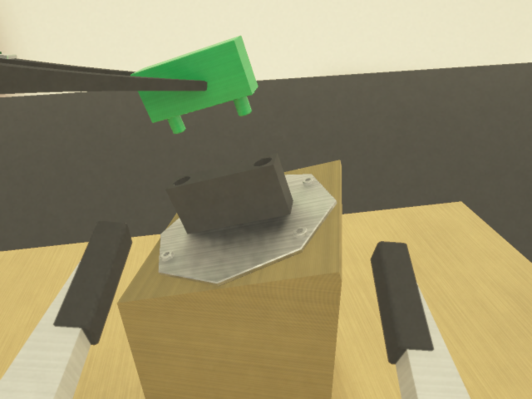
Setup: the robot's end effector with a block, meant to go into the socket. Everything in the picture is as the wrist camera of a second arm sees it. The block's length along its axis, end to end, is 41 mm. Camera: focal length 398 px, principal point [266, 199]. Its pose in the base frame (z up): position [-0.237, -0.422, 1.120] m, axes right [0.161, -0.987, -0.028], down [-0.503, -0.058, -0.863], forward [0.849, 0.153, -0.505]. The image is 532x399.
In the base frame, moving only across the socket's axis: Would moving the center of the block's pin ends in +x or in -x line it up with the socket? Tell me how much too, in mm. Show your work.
Move right ≈ -5.4 mm, along [0.39, -0.88, 0.26]
Move away from the camera ≈ -53.2 mm, along [0.92, 0.38, -0.11]
x: -5.4 × 0.39 + -53.2 × 0.92 = -51.1 mm
=> 51.1 mm -x
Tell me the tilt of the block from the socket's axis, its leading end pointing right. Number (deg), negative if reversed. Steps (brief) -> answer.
Leading end at [211, 123]
30 mm back along its center line: [192, 74]
If it were straight, that would be at [192, 74]
The difference has a component of 0.1 px right
At about 1.75 px/mm, that's 0.1 / 1.75 = 0.1 mm
Its tail end leans asin(0.1 / 30) = 0° that way
=> 0
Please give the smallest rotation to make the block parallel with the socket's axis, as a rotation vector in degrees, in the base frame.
[0, 0, 0]
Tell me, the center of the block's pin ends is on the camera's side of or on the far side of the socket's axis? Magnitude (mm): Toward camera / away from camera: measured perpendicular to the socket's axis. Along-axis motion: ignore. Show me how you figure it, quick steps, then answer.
Leading end at [211, 123], socket at [220, 171]
Gap along the axis ≈ 11.5 mm
Pushed straight in, it lands at [218, 140]
Its miss has a component of 29.3 px away from the camera
Scale that way ≈ 0.55 px/mm
Offset = 29.3 / 0.55 = 53.3 mm
=> 53.3 mm to the far side
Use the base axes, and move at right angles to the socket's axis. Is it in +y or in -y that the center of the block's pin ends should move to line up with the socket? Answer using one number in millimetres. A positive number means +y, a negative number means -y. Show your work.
Move right ≈ -5.4 mm, along [0.39, -0.88, 0.26]
Move away from the camera ≈ -53.2 mm, along [0.92, 0.38, -0.11]
y: -5.4 × -0.88 + -53.2 × 0.38 = -15.5 mm
=> -15.5
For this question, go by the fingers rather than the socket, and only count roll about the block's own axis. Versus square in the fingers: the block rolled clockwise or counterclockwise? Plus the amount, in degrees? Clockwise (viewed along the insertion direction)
27° clockwise
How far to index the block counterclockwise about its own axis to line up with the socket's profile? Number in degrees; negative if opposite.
1
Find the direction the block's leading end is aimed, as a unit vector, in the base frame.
[0.00, -0.29, -0.96]
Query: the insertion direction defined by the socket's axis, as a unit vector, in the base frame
[0.00, -0.29, -0.96]
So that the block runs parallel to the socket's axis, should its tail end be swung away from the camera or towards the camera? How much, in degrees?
0°
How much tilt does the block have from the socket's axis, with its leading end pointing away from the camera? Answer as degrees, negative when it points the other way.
0
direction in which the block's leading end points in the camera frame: [0.31, 0.84, 0.44]
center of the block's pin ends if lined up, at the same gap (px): [212, 150]
